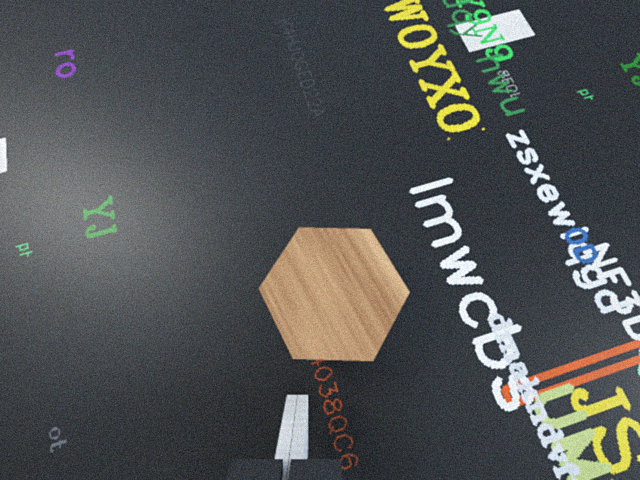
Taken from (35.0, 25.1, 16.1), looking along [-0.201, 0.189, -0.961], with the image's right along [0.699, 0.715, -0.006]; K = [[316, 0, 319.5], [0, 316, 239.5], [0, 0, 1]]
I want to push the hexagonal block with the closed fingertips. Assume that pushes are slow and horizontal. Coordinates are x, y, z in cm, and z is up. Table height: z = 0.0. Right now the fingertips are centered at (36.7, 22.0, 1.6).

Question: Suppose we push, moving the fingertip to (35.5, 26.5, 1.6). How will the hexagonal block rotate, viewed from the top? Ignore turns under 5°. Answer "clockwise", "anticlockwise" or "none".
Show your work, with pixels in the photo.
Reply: The push goes from (297, 417) to (352, 316).
In the photo, it goes mostly up.
The center of mass is at (332, 294).
The push's line passes right of the center of mass.
Pushing up, right of the center of mass, turns it counterclockwise.
Answer: anticlockwise
